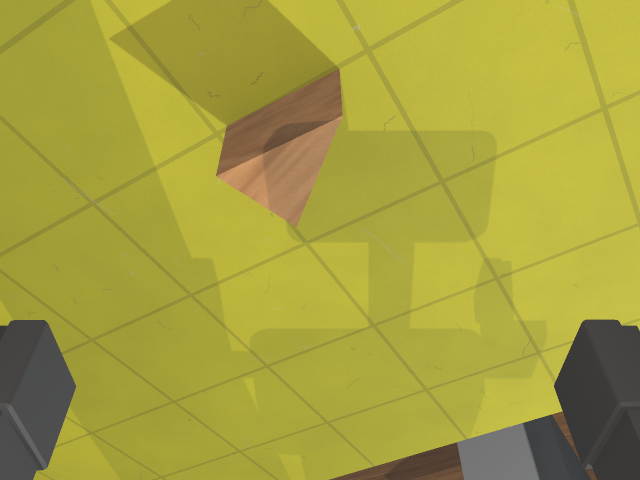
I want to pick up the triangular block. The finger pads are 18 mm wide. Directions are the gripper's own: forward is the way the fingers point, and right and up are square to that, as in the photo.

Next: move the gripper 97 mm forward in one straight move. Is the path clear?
Yes

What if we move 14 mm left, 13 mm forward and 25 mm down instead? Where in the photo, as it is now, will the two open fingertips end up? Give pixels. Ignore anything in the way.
[50, 378] and [459, 377]

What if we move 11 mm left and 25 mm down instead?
[45, 425] and [485, 424]
